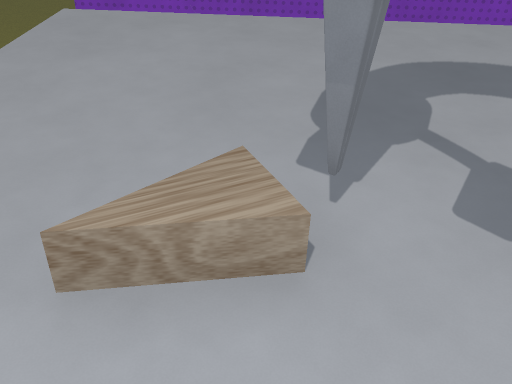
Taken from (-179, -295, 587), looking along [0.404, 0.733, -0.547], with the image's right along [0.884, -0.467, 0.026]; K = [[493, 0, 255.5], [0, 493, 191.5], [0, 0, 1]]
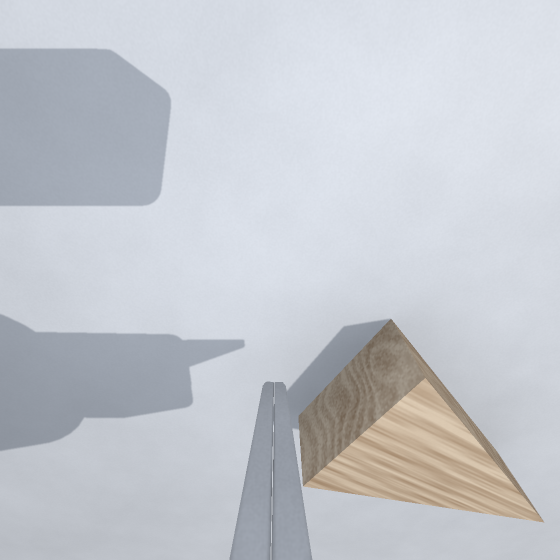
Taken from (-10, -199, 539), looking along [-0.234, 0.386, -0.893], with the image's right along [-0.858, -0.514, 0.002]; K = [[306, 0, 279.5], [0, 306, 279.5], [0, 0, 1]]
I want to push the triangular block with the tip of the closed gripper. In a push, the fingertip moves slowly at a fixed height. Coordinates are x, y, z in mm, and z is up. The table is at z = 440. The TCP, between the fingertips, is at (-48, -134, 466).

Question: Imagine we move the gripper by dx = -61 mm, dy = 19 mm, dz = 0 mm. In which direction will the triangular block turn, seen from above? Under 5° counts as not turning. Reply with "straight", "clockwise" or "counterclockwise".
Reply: counterclockwise

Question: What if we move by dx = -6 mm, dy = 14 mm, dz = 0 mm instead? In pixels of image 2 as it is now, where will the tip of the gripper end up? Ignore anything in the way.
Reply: (268, 417)

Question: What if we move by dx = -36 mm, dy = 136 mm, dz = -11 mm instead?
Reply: (205, 551)

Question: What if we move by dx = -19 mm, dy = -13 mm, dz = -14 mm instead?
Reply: (338, 353)
